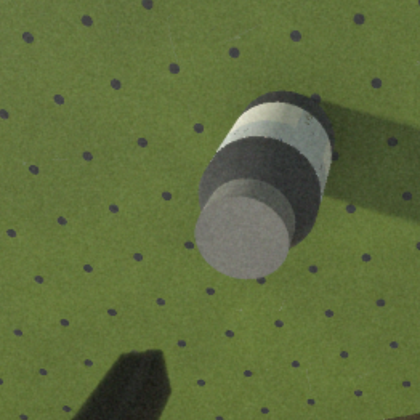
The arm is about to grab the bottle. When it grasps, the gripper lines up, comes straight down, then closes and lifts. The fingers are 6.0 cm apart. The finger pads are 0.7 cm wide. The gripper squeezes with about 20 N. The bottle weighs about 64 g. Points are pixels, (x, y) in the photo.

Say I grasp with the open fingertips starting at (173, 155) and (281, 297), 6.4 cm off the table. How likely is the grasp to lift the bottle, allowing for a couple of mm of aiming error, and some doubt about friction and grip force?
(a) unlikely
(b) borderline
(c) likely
b
